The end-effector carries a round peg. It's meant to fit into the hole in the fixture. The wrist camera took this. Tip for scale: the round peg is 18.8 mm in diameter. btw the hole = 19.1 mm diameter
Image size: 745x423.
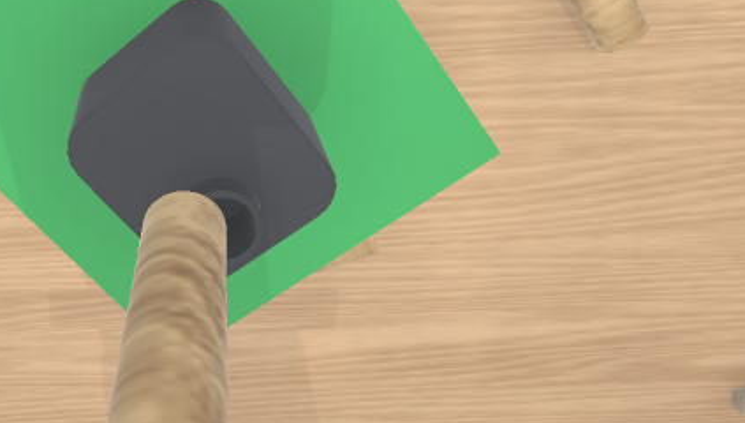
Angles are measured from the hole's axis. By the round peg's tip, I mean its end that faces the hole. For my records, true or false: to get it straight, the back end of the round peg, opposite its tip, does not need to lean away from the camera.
False
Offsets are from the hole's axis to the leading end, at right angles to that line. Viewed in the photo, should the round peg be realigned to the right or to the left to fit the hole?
Right
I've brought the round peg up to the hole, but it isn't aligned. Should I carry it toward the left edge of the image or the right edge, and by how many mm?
The right edge, 8.8 mm
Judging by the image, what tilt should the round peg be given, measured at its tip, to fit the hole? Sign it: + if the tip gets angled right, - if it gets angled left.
-3.5°
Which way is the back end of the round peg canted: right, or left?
It's canted left.
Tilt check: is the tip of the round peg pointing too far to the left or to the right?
right
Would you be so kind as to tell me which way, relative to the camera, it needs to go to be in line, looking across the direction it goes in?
Away from the camera
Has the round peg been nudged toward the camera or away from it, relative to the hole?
Toward it
